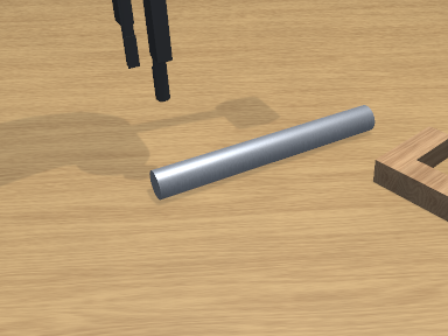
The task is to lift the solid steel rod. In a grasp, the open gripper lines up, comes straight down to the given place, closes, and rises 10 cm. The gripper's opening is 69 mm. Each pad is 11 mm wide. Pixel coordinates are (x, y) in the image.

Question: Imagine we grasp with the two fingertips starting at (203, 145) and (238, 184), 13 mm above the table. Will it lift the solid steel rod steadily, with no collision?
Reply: No.
